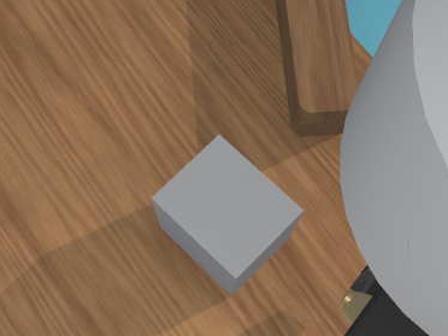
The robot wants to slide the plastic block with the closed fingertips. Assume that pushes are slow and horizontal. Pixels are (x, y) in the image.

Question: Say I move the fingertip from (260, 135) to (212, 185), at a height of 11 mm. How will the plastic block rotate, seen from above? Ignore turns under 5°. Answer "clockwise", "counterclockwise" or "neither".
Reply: counterclockwise
